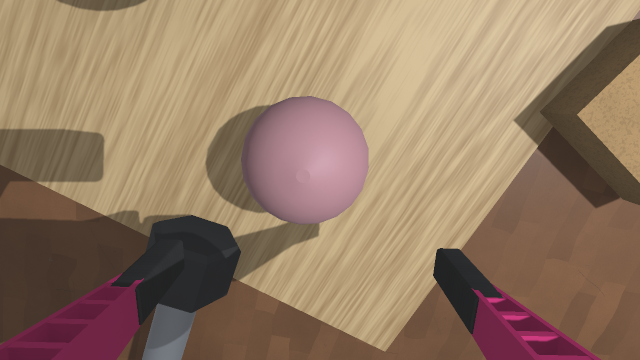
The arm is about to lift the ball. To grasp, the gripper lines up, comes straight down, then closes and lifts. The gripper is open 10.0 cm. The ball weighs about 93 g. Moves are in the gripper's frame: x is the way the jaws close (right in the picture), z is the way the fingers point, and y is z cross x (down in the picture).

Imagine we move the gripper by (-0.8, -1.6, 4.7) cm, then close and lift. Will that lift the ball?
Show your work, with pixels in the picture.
Open fingertips: (202, 184) and (392, 190)
Their height above the table: 3.9 cm
Way in: clear.
The fingers overlap it by 2.6 cm from their tips.
Width at the pads: 6.2 cm
Once gripped, the pads press on it about 20° from head-on.
Weight: about 93 g
Center of mass: (305, 160), 1.3 cm horizontally from the middle of where it's gripped
The pads can hold that.
Answer: Yes

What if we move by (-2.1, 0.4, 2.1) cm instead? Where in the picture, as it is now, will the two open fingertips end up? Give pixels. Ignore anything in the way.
(156, 240) and (372, 247)

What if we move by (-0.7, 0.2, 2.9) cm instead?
(193, 229) and (398, 235)

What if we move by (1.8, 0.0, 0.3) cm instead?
(231, 253) and (475, 260)

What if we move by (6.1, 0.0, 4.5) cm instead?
(332, 218) and (517, 224)
